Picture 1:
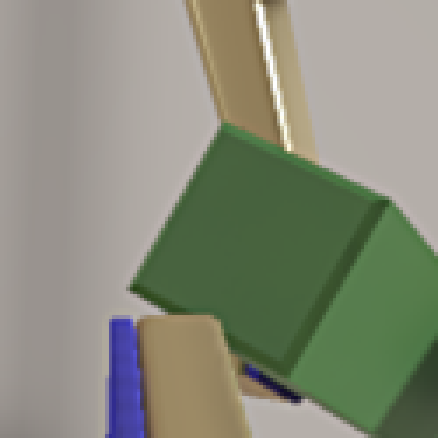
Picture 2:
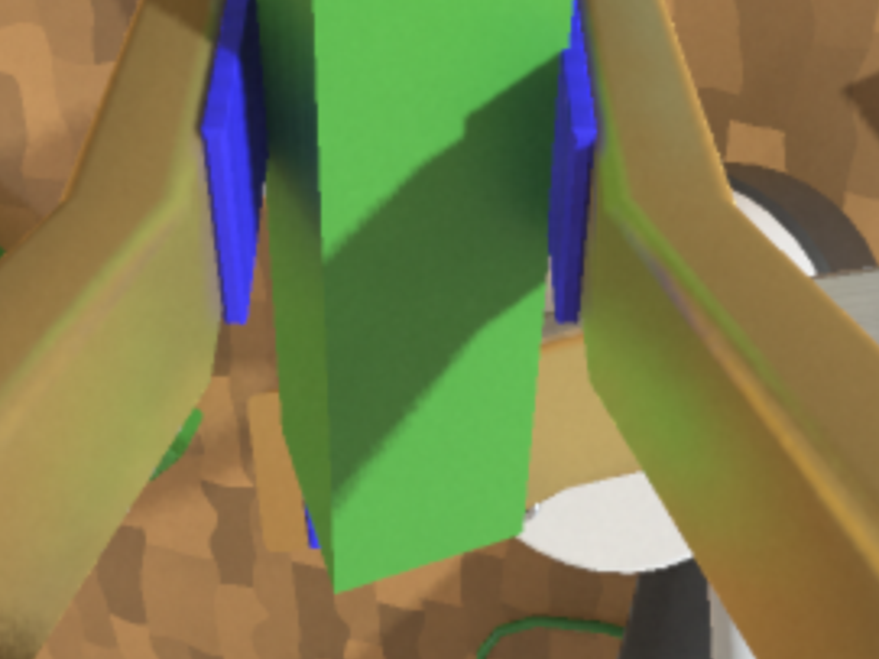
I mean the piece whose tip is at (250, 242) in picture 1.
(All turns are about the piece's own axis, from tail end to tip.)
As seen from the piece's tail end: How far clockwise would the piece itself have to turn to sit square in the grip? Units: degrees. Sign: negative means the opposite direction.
20
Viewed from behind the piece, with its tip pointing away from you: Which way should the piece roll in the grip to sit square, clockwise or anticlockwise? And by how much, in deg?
clockwise, 20 degrees
